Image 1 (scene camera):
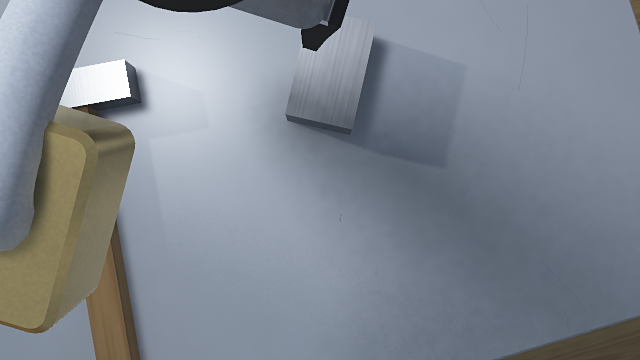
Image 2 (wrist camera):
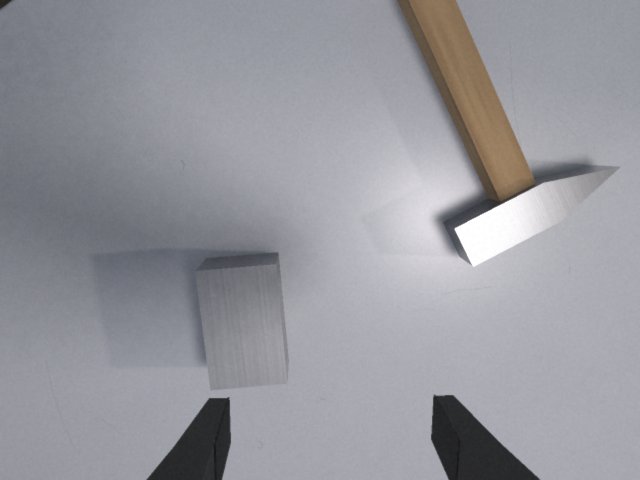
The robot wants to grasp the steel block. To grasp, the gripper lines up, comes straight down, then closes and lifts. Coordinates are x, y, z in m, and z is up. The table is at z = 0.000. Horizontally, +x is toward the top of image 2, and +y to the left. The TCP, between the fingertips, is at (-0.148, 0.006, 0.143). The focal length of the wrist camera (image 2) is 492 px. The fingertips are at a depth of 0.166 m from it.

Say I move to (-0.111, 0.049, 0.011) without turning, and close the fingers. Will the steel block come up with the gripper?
No.

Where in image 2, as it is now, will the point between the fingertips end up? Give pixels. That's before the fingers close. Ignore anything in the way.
(245, 238)

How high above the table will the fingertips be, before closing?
0.011 m

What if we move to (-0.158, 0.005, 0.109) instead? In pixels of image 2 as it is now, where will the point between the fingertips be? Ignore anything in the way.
(330, 392)

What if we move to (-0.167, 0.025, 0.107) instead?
(281, 411)

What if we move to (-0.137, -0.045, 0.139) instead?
(480, 378)
